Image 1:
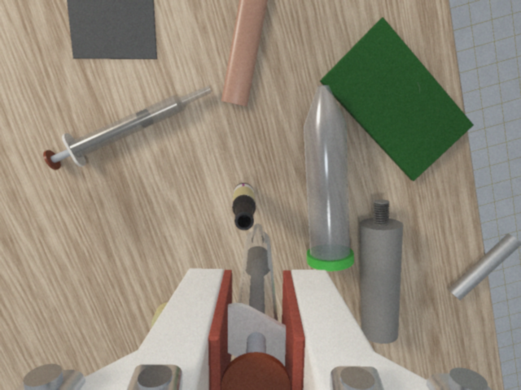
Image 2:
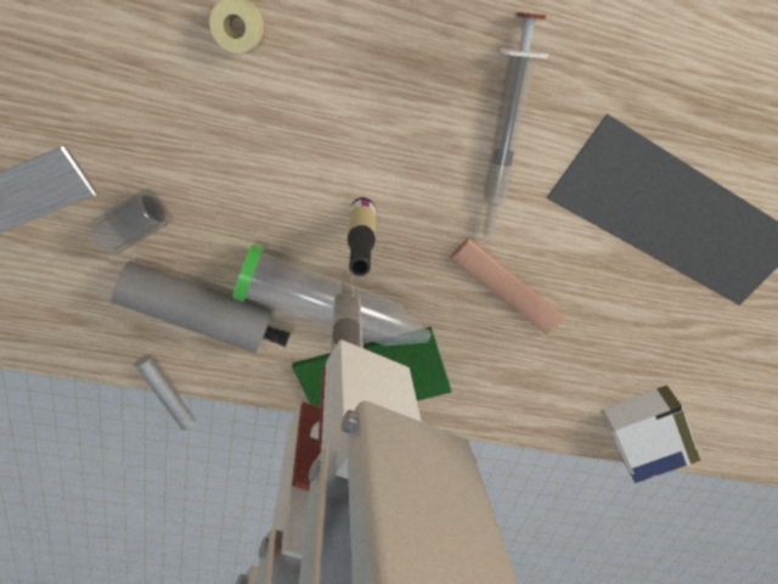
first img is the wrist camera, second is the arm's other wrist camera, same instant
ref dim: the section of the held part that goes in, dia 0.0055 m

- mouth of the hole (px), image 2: [359, 267]
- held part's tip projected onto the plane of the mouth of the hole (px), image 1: [257, 227]
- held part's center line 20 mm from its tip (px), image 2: [346, 301]
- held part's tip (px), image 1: [257, 227]
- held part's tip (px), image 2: [346, 277]
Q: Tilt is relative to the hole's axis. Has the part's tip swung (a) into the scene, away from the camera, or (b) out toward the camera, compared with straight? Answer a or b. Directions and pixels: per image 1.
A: a
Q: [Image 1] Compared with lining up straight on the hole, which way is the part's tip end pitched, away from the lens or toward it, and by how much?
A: Away from the lens, 2°
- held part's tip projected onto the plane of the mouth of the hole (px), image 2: [347, 276]
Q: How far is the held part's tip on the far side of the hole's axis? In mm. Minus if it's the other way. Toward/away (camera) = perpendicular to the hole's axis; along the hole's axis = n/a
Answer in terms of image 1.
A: 3
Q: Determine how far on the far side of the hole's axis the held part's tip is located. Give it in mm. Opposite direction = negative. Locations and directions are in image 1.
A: 3
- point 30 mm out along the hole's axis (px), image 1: [244, 243]
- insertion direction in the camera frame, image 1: [-0.05, -0.22, 0.97]
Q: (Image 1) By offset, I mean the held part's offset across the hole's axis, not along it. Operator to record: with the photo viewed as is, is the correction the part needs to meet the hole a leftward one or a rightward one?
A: Leftward
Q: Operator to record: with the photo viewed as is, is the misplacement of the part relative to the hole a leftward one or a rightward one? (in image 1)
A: Rightward
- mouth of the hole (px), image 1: [244, 221]
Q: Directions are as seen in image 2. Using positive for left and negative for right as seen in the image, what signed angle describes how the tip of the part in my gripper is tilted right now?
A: 2°
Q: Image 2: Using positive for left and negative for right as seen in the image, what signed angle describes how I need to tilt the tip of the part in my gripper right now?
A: -2°
